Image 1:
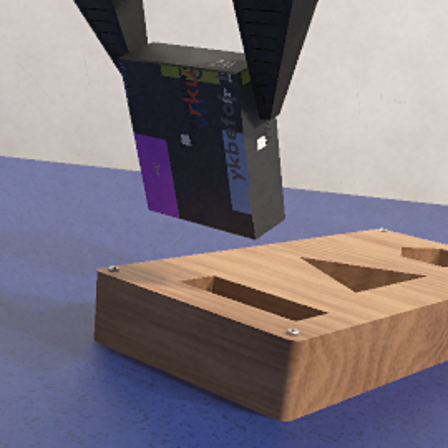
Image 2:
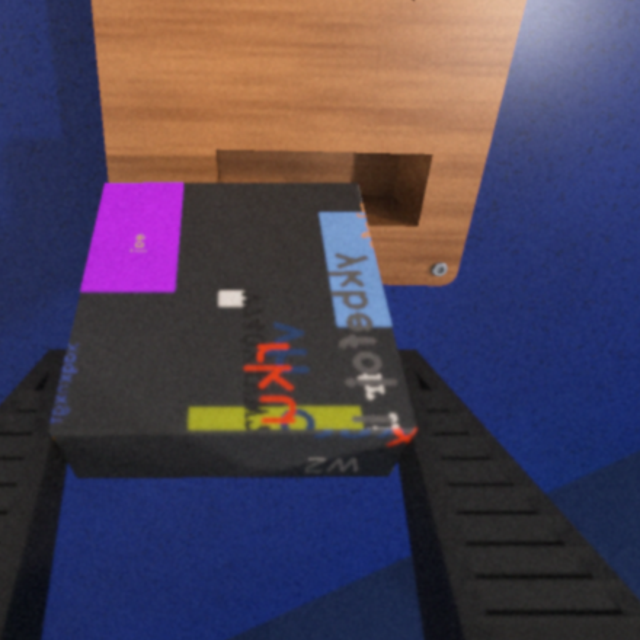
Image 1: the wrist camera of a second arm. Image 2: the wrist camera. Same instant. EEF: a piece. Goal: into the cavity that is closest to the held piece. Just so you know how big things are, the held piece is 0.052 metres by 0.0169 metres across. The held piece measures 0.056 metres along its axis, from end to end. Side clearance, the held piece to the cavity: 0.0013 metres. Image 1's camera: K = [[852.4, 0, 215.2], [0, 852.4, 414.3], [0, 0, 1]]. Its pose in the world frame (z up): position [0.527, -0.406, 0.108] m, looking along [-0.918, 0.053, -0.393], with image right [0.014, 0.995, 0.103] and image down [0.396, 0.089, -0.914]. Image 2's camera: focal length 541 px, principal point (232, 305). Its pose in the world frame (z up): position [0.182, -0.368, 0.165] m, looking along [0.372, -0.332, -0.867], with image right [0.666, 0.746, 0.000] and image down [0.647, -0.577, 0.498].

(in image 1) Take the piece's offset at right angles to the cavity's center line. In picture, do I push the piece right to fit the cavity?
Yes
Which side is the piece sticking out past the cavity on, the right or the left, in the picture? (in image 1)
left
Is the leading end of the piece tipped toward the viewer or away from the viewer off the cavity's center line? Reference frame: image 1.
Away
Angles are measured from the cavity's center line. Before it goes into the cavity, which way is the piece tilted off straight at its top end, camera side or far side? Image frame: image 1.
Camera side
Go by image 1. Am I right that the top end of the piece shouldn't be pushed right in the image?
No
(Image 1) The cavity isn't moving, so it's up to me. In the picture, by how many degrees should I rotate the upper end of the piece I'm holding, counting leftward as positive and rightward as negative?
-12.5°
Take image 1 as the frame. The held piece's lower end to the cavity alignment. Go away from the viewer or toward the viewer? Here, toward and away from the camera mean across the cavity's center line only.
Toward
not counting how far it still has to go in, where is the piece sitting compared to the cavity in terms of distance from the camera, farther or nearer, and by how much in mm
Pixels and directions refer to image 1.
farther, 17 mm
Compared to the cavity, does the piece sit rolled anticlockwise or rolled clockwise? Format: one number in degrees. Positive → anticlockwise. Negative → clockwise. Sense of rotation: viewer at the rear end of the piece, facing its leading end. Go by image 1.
1.2
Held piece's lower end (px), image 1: (214, 215)
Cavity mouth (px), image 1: (251, 296)
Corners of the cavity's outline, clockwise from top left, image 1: (178, 281), (213, 275), (329, 313), (295, 321)
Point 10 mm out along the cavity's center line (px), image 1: (255, 269)
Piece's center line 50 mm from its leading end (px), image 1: (194, 76)
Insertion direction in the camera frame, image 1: [-0.10, 0.91, 0.39]
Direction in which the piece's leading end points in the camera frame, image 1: [0.13, 0.77, 0.63]
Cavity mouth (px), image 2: (320, 189)
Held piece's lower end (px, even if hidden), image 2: (231, 212)
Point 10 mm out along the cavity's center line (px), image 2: (326, 202)
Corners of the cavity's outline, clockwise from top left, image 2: (216, 149), (433, 153), (418, 226), (215, 222)
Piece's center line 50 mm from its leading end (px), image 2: (232, 419)
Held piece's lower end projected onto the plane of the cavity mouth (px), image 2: (231, 179)
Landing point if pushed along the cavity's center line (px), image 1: (208, 280)
